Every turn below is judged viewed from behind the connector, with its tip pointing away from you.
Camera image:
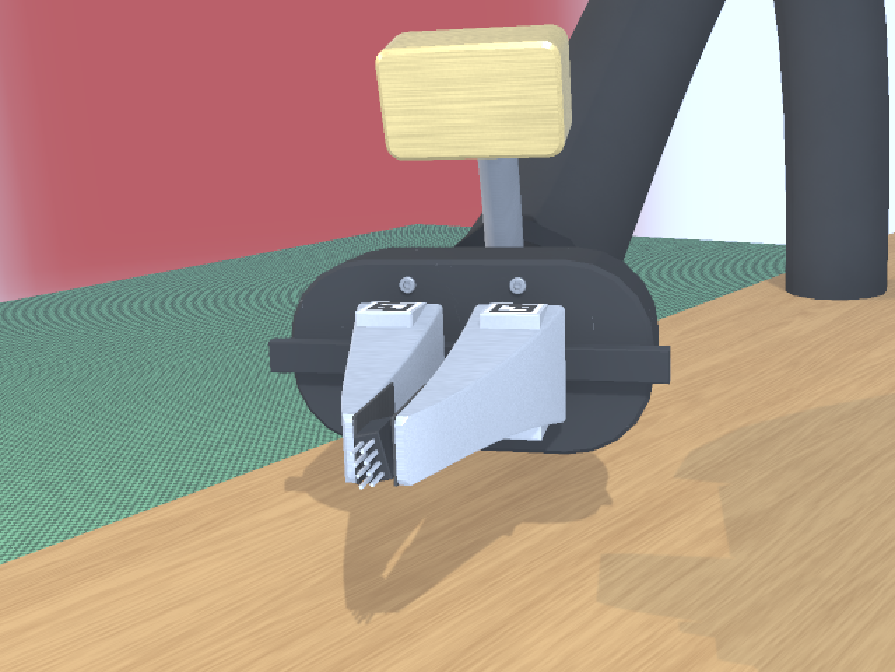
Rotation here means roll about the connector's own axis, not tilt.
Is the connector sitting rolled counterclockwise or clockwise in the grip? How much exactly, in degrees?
clockwise, 14°
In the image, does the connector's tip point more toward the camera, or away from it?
toward
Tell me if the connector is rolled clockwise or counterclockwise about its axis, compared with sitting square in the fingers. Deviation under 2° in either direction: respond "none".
clockwise
